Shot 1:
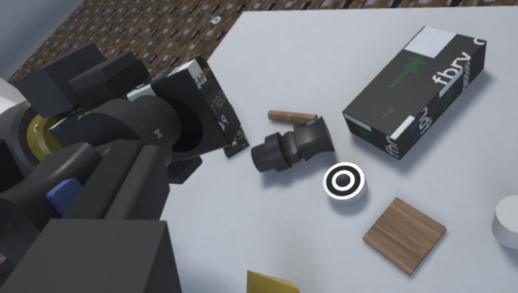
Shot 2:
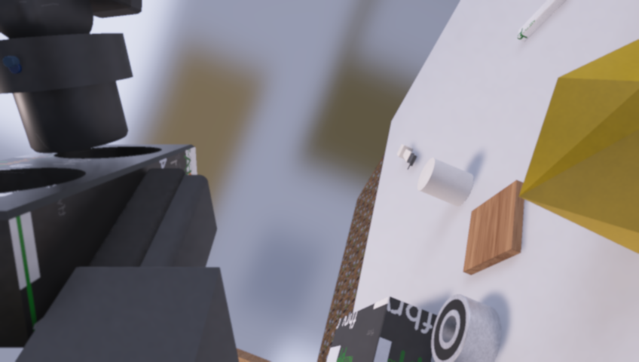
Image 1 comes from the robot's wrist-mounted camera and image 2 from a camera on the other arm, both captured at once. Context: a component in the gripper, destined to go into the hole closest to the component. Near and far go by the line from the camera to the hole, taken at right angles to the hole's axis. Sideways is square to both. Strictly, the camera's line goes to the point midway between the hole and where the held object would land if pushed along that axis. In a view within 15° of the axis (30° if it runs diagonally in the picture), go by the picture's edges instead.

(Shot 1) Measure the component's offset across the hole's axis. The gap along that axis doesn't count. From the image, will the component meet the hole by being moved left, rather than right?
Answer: No
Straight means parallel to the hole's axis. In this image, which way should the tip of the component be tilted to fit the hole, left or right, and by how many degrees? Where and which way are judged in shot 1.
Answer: Left, 8 degrees
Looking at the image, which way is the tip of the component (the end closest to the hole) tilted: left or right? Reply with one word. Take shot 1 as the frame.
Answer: right
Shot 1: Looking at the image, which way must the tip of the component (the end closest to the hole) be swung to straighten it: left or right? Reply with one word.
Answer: left
